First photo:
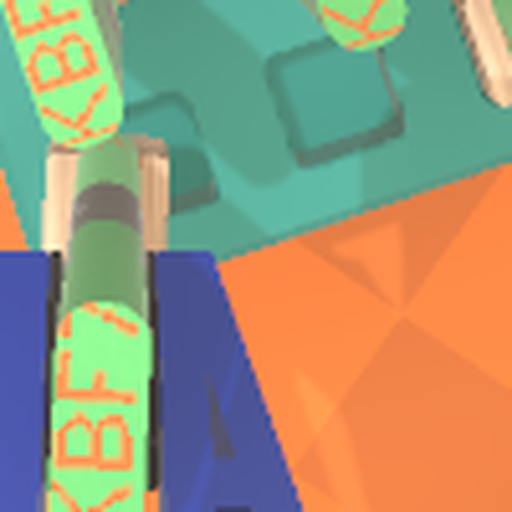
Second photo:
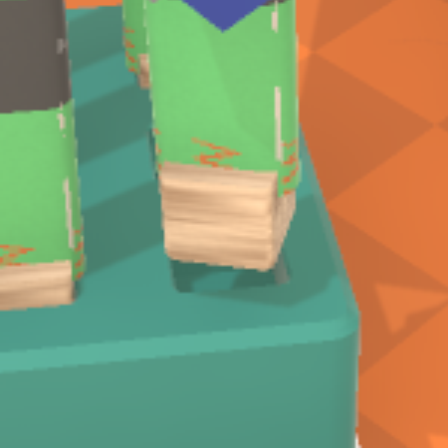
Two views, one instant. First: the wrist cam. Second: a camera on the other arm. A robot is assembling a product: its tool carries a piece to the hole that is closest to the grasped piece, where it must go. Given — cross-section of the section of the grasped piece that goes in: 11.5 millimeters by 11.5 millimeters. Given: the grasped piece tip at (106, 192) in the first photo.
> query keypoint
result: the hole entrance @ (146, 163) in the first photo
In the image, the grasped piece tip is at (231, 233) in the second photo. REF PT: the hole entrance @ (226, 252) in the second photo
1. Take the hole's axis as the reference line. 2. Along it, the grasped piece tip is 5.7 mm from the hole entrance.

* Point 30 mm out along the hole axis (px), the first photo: (154, 249)
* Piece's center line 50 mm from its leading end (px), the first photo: (101, 359)
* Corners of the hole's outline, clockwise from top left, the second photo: (165, 225), (272, 215), (290, 281), (177, 291)
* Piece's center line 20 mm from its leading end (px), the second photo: (222, 67)
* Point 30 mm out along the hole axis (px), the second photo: (222, 6)
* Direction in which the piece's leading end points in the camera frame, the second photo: [0.04, 0.81, 0.58]
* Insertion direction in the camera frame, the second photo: [0.01, 0.81, 0.58]
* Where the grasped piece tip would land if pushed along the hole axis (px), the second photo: (232, 277)
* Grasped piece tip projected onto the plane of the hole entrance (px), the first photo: (106, 177)

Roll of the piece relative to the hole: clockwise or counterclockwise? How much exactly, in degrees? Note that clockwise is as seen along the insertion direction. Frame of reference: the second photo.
Clockwise, 22°

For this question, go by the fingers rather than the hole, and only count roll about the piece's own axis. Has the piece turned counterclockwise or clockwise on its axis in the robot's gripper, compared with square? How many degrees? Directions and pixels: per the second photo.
Clockwise, 3°

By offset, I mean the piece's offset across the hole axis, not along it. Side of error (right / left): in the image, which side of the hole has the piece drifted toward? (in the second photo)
Right

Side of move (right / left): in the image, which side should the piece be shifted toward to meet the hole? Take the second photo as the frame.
Left

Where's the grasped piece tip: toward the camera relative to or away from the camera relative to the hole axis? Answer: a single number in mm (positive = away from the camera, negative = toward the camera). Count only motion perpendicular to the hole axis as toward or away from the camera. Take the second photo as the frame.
-4.3

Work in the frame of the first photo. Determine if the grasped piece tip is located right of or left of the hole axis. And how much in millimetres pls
Left, 4.1 mm

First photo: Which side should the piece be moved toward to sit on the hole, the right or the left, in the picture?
right
